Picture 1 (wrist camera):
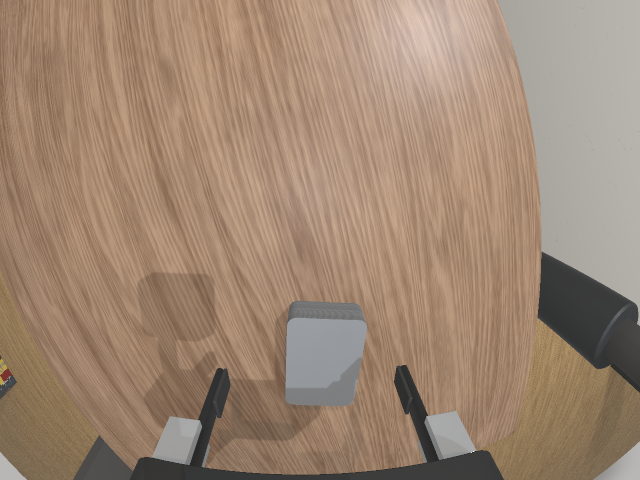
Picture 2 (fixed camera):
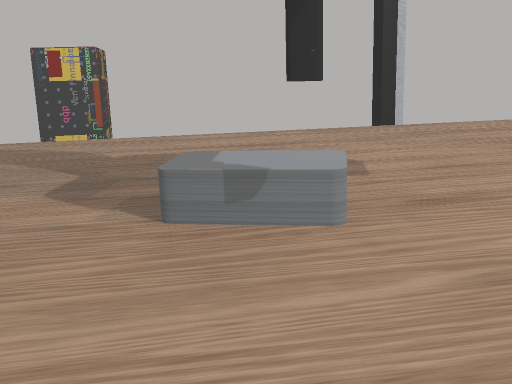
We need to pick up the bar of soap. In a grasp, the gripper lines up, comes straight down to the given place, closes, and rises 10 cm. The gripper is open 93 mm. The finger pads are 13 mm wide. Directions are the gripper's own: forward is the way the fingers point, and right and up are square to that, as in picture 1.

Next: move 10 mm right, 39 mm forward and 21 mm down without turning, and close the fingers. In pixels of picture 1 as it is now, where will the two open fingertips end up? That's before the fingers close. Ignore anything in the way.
(259, 363) and (392, 359)

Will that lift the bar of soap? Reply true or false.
true

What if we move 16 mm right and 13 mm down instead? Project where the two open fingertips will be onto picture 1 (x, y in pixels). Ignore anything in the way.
(259, 394) and (417, 387)

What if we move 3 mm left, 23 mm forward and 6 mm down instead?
(233, 359) and (380, 358)

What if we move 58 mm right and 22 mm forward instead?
(330, 354) and (468, 342)

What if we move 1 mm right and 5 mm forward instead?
(231, 371) and (394, 368)
